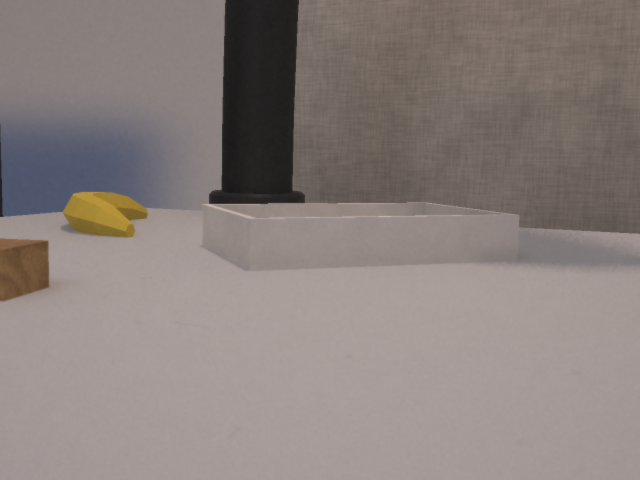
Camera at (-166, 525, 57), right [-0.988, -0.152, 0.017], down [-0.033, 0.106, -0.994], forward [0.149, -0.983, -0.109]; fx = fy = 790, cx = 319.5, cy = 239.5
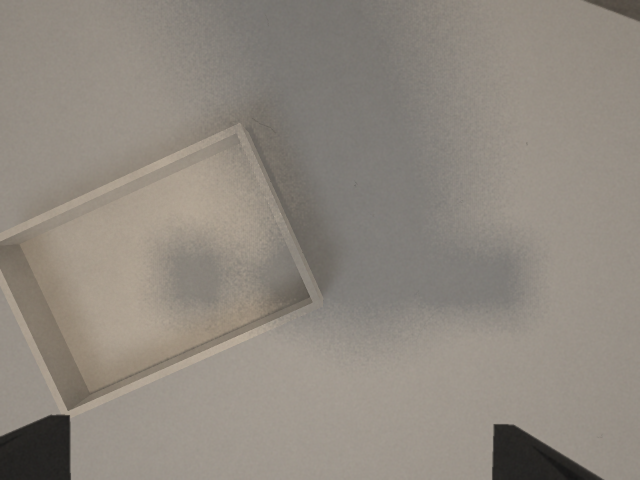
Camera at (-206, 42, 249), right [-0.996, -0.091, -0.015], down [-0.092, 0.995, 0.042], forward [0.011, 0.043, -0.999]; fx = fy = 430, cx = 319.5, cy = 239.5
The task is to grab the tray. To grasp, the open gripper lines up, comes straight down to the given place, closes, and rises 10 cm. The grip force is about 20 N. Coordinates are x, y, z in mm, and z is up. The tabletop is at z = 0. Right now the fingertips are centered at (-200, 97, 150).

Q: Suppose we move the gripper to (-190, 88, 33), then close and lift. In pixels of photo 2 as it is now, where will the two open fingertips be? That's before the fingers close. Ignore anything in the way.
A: (187, 307) and (383, 310)

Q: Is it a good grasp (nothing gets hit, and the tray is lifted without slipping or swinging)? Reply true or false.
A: false
